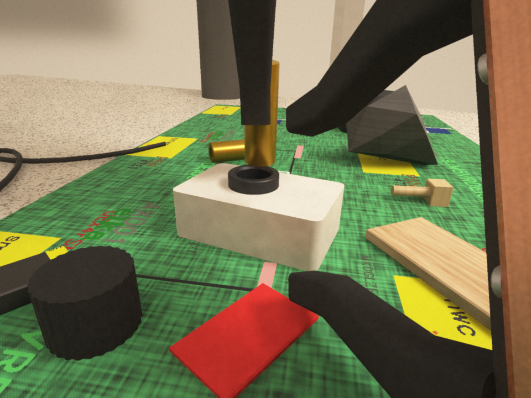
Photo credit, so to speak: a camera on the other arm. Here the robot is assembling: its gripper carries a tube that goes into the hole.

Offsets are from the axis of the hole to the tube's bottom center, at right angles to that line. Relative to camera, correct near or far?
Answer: Near
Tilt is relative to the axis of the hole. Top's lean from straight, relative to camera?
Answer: 5° toward the camera.
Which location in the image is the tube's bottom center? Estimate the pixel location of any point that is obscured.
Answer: (260, 160)
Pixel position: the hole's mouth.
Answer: (253, 172)
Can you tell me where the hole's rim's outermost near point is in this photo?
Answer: (253, 178)
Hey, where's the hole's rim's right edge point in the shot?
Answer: (270, 172)
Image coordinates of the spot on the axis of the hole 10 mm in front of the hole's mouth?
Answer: (253, 151)
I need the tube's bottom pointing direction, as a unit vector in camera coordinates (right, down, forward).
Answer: [-0.02, 0.87, 0.48]
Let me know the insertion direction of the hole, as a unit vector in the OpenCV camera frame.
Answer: [-0.02, 0.91, 0.41]
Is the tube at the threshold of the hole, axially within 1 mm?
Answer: yes
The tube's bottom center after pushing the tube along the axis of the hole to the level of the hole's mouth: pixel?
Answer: (260, 162)
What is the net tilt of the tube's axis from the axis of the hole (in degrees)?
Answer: 5°
